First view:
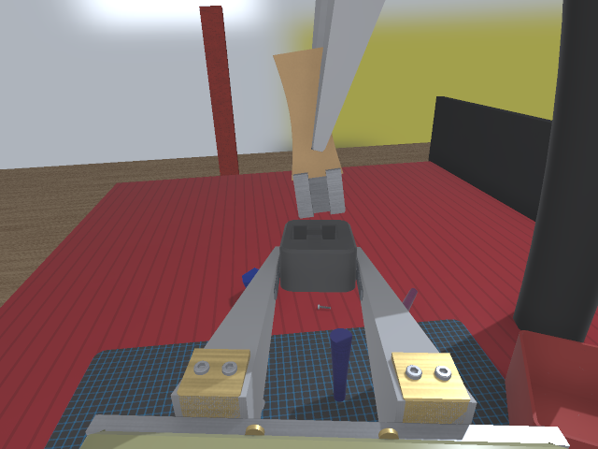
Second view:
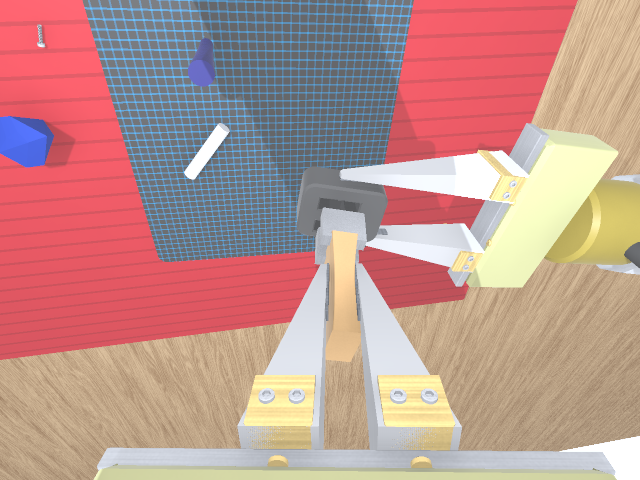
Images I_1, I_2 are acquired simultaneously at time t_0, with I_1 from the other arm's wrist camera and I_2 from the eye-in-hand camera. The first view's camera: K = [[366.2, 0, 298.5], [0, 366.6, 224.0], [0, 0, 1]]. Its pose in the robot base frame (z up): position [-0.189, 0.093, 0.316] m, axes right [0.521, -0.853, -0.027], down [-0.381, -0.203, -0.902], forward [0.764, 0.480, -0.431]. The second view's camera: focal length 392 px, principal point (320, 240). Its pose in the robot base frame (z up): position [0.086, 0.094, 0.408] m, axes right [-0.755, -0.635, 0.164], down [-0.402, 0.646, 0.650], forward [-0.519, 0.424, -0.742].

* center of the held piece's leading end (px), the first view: (321, 210)
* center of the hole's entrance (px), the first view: (314, 231)
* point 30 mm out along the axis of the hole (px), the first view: (314, 175)
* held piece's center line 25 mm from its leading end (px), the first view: (315, 162)
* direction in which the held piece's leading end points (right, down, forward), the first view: [0.14, 0.95, 0.27]
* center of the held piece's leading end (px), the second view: (339, 224)
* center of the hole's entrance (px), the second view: (336, 217)
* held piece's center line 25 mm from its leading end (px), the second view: (340, 257)
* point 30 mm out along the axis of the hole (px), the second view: (340, 250)
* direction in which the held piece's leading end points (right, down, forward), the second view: [0.02, -0.72, 0.69]
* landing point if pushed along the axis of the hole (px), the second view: (337, 212)
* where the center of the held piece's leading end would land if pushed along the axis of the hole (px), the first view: (321, 231)
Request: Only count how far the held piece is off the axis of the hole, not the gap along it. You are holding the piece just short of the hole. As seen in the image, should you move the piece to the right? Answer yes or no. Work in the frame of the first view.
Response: No
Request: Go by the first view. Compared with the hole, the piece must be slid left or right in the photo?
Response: Left
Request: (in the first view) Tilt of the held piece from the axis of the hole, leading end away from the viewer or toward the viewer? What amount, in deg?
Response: 2° toward
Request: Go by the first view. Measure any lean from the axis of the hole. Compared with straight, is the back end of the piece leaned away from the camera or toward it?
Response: Away from the camera
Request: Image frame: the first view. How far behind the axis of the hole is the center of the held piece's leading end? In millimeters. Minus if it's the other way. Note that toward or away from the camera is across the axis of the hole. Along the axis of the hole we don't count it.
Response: 0.0
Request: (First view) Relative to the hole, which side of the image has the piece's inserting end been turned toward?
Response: Right
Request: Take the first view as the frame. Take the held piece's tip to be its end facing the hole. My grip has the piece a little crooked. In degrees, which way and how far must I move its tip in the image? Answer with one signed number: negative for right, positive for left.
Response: 8°
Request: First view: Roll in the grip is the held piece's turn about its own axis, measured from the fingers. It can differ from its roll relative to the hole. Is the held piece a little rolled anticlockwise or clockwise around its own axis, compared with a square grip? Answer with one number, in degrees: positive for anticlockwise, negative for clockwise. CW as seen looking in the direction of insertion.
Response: -12
